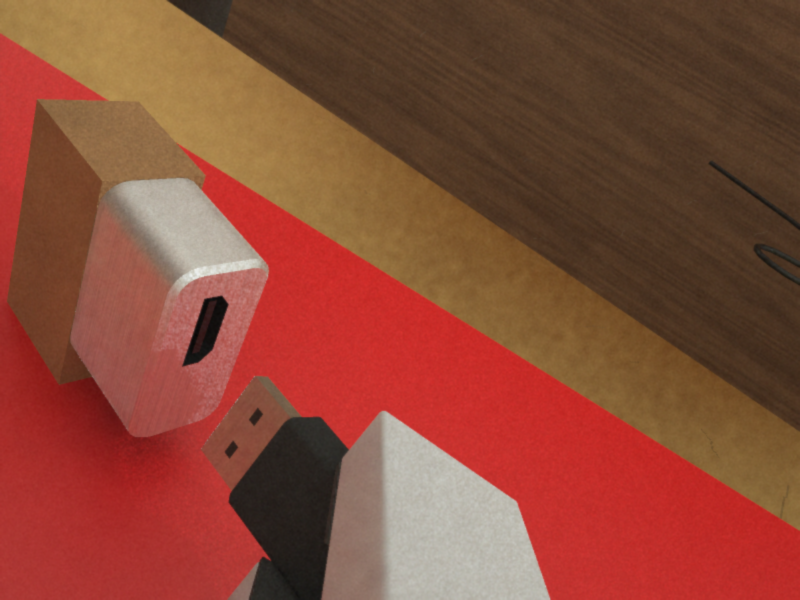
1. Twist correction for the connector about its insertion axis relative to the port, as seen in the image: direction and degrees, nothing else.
counterclockwise 22°

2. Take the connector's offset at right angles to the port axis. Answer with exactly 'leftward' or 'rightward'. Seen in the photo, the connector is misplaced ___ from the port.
leftward

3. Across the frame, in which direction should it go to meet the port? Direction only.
right

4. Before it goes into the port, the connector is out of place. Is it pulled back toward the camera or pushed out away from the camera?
Pulled back

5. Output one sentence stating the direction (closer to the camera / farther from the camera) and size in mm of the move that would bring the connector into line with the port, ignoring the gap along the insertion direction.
Move it 4.3 mm farther from the camera.

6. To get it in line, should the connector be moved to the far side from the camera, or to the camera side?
To the far side from the camera, 4.3 mm.
